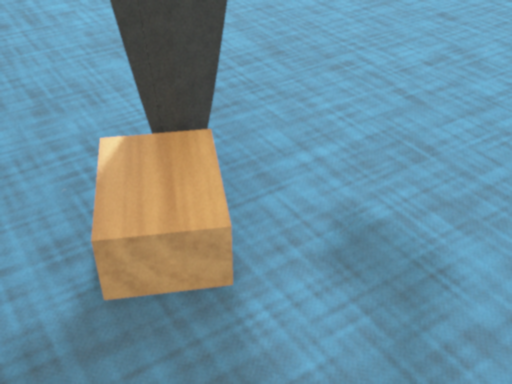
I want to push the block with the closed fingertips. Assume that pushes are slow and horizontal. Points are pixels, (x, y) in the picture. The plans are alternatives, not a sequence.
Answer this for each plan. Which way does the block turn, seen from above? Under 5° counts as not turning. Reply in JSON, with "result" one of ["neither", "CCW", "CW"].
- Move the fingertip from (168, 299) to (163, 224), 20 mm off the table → {"result": "neither"}
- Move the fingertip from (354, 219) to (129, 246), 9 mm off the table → {"result": "CW"}
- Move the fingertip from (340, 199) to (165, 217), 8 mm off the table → {"result": "neither"}
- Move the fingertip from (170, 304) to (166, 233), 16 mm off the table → {"result": "neither"}
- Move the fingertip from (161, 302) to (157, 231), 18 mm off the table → {"result": "neither"}
